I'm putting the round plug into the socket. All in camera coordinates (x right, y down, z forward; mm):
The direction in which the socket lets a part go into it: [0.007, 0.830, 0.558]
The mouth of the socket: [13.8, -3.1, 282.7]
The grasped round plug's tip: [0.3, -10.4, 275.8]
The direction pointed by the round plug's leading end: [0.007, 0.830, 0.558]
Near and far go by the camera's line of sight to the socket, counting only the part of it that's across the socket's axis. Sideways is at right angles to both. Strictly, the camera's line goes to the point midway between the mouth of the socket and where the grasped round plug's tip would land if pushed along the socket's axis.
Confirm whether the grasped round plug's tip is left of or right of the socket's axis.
left
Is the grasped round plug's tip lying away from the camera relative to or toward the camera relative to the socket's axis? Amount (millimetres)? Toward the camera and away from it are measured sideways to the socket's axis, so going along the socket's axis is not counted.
toward, 2.0 mm
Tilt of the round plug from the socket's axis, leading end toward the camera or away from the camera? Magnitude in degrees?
0.0°
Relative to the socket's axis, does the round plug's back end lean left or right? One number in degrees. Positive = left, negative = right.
0.0
